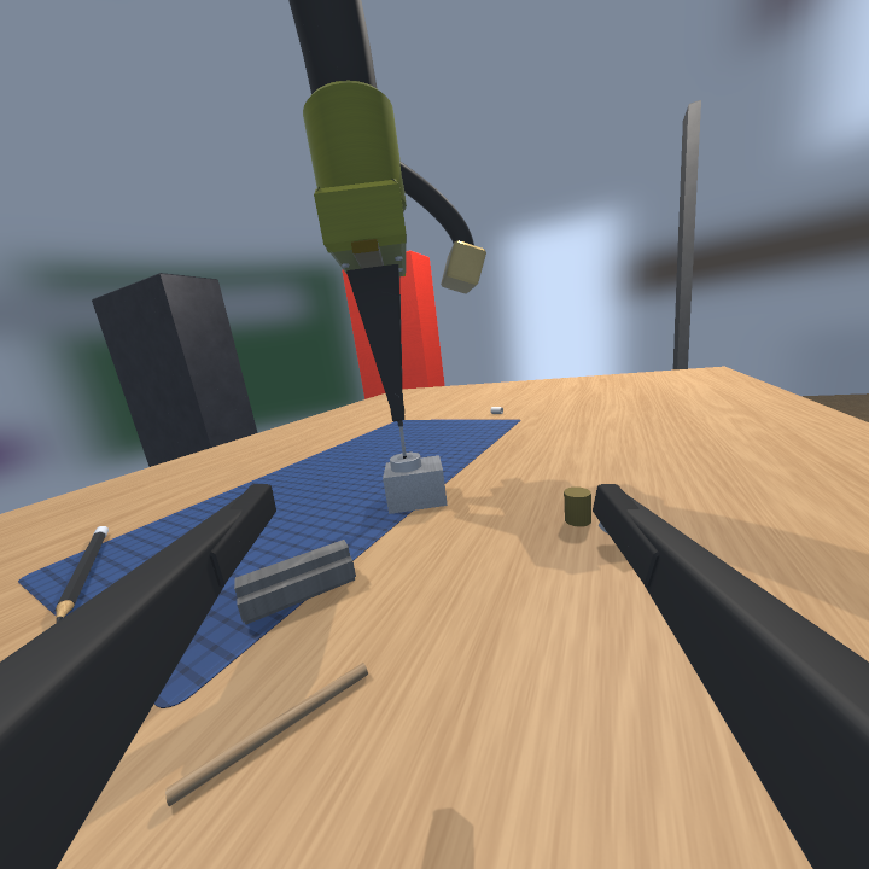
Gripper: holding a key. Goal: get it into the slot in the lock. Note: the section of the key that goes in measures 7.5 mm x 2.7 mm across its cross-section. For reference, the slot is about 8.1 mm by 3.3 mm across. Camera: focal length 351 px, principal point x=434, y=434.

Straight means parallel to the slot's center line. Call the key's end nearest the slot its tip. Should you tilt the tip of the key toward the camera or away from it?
toward
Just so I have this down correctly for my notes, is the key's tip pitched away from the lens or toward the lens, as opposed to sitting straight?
Away
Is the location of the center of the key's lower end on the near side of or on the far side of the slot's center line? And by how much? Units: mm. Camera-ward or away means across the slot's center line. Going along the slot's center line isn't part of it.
Hard to tell from this view: probably between 5 mm to the near side and 10 mm to the far side. A closer look or another angle would help.
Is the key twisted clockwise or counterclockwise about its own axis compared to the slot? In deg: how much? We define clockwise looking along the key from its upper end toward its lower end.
Unclear from this view: somewhere between 42° clockwise and 20° counterclockwise. I'd look again from closer, or from another side.
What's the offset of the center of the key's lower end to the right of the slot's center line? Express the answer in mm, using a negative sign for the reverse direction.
0
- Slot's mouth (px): x=404, y=457
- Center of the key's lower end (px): x=404, y=455
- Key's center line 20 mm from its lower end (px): x=401, y=433
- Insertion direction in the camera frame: [0.13, 0.96, 0.24]
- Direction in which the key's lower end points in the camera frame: [0.07, 0.90, 0.43]
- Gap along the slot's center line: 1 mm
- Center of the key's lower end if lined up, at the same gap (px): x=404, y=455
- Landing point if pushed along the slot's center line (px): x=404, y=457
